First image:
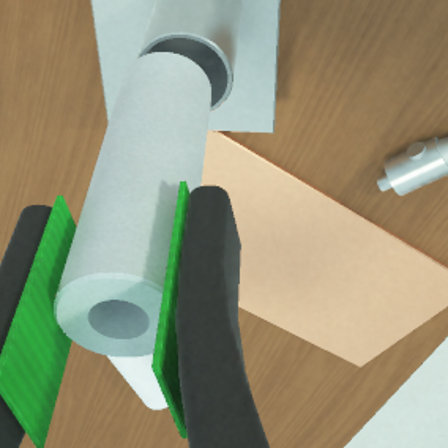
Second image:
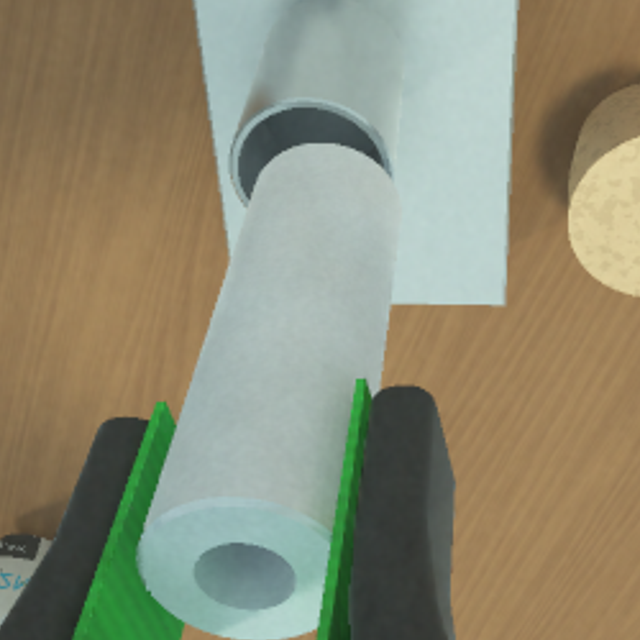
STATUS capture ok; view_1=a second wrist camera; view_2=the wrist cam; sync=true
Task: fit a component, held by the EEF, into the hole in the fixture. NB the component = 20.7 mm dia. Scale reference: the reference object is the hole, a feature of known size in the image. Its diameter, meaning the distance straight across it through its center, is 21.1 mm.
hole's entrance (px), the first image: (183, 77)
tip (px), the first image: (166, 91)
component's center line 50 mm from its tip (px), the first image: (133, 248)
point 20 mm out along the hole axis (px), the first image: (172, 126)
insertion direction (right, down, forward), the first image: [0.04, -0.63, 0.77]
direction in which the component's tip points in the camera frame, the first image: [0.01, -0.63, 0.77]
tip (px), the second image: (327, 209)
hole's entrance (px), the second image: (311, 174)
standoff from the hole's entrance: 7.9 mm
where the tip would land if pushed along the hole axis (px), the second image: (332, 180)
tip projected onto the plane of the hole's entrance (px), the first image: (171, 73)
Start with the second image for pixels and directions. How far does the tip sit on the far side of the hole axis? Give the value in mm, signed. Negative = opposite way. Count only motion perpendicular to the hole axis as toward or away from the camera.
0.2
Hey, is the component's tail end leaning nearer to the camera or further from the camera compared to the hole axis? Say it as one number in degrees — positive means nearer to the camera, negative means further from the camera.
-1
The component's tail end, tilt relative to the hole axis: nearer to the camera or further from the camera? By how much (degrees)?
further, 1 degree
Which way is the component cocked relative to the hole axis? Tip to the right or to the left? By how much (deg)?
right, 1 degree
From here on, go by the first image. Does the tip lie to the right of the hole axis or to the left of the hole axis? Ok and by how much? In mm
left, 3.1 mm
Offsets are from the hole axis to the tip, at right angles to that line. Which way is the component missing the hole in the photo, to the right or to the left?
It's missing it to the left.
